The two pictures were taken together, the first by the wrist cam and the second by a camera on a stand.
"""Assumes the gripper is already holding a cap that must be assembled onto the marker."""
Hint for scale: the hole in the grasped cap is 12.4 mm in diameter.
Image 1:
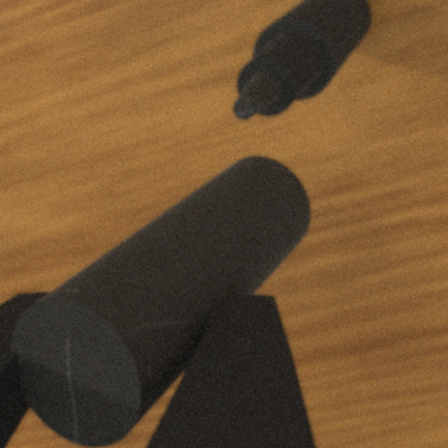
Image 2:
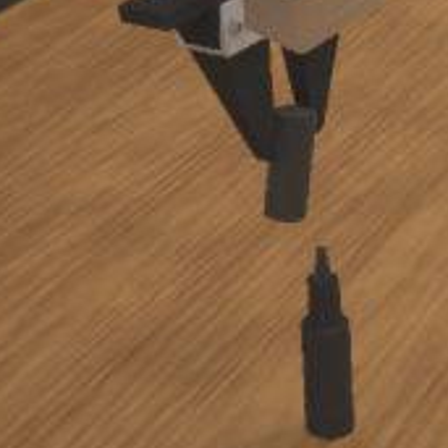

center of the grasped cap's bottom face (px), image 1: x=264, y=204
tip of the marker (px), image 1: x=243, y=109
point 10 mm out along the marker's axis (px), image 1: x=218, y=134
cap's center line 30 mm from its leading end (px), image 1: x=118, y=333
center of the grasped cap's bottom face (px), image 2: x=284, y=215
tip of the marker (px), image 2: x=321, y=248
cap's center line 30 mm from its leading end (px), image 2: x=293, y=129
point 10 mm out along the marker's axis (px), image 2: x=320, y=220
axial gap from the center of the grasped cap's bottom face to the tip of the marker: 12 mm
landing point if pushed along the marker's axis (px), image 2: x=286, y=248
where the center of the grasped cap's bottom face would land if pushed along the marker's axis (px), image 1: x=289, y=167
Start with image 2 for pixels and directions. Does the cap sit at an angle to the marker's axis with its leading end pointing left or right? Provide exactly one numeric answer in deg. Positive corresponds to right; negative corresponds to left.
-8.5
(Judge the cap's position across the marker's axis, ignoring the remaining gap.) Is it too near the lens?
No
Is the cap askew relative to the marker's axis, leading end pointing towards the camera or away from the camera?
towards
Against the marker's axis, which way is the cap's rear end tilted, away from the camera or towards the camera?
away
